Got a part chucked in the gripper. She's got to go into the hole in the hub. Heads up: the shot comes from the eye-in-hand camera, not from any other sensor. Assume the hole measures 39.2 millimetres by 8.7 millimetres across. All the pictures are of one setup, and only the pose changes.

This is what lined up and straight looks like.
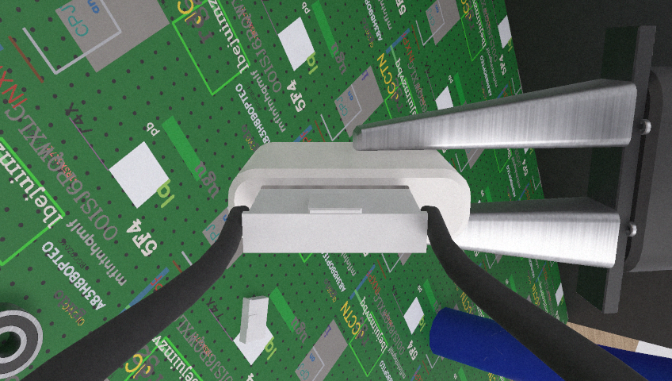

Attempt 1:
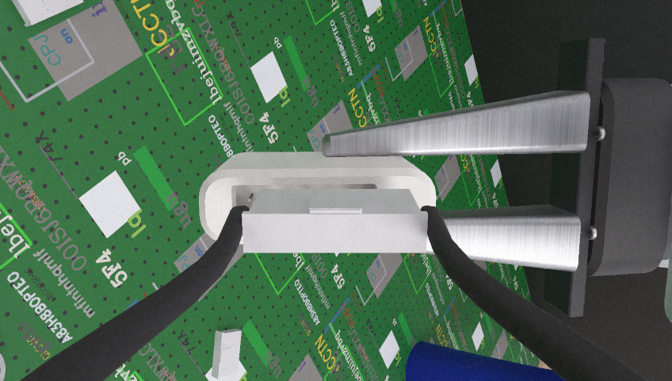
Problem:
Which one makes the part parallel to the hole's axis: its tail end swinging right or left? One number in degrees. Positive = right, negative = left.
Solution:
3

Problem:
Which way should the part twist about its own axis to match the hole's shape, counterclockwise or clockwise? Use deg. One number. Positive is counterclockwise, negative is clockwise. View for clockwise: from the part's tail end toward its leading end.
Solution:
0

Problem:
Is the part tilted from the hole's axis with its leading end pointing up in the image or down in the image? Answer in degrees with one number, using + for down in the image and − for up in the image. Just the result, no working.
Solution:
-4
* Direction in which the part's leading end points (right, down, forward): [0.00, -0.25, 0.97]

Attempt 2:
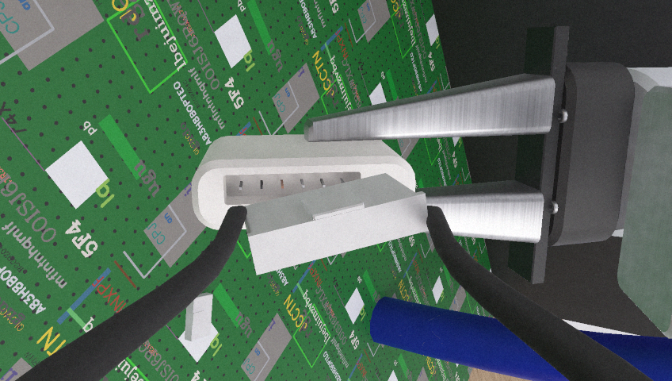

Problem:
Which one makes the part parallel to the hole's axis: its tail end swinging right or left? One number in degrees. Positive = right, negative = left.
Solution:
-8

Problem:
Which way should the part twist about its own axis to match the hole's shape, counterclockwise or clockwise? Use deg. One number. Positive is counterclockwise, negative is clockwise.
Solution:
-10

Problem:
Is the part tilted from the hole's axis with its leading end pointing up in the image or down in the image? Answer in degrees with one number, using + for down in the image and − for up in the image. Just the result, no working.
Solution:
0
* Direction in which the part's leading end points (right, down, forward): [-0.25, -0.25, 0.93]

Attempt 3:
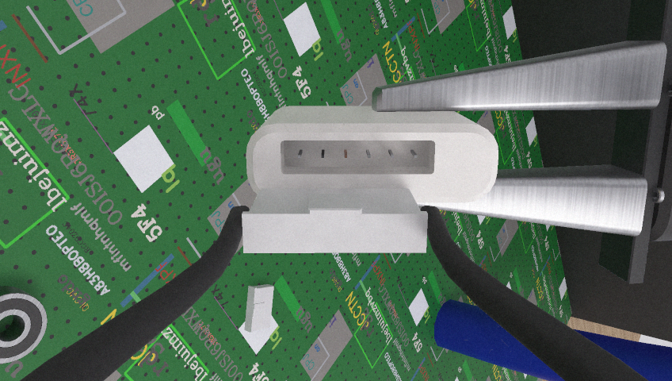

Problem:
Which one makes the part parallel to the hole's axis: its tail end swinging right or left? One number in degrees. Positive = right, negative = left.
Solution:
0

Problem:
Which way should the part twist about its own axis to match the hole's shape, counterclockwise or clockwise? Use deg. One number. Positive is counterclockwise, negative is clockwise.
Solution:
0

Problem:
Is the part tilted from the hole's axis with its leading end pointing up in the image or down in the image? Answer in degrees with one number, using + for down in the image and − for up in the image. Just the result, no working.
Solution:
0
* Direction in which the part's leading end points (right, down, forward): [0.00, -0.25, 0.97]

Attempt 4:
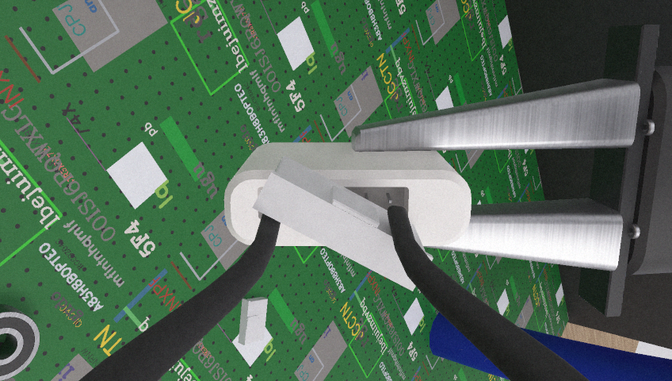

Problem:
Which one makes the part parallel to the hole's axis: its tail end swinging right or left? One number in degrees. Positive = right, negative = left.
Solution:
0

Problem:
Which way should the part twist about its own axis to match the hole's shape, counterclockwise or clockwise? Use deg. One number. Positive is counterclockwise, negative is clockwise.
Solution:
29

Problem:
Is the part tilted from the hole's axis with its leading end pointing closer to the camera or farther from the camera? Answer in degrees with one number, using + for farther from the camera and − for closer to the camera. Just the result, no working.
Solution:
0
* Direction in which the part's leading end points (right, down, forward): [0.00, -0.25, 0.97]

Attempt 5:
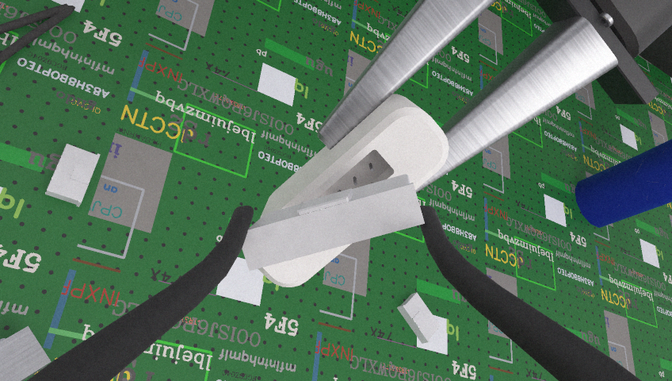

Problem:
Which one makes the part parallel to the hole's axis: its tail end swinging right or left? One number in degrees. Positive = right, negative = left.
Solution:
6

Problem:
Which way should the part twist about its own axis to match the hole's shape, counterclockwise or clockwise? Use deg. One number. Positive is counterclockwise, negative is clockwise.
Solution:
25

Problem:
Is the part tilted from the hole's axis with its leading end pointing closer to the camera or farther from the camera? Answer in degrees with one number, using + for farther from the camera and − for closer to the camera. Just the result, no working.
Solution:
6
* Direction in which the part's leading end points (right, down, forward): [0.10, -0.14, 0.98]

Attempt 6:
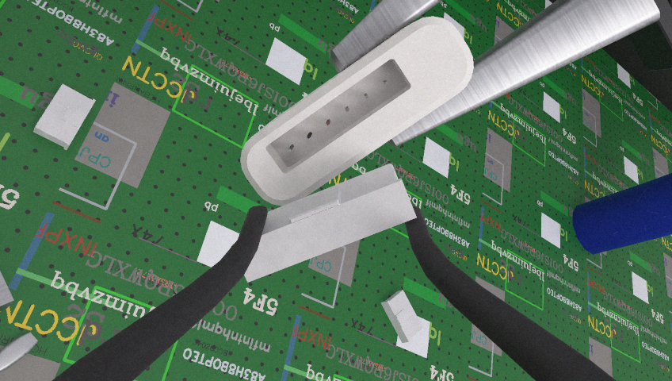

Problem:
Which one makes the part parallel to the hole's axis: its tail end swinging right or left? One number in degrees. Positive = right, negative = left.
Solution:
1

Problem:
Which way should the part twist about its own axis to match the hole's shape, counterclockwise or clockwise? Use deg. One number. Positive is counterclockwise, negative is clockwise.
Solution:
12

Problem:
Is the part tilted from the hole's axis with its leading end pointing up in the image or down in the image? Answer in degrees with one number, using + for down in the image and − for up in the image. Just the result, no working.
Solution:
0
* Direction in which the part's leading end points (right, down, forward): [0.03, -0.23, 0.97]

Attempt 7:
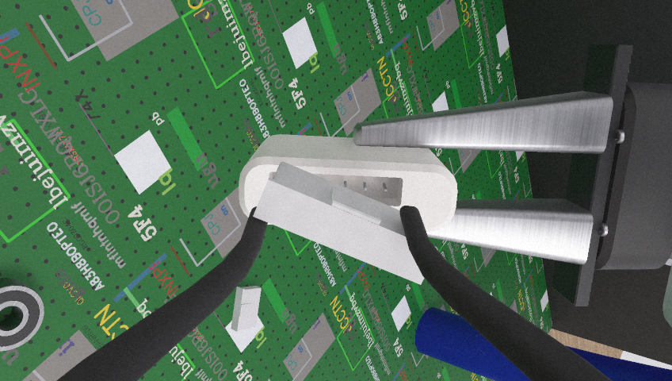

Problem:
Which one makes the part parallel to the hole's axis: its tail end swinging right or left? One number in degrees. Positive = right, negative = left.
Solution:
0

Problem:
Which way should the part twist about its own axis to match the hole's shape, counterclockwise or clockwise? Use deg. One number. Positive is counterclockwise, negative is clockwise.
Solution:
21

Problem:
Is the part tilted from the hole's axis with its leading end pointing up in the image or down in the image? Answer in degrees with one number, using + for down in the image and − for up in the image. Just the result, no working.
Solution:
0
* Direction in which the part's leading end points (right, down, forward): [0.00, -0.25, 0.97]
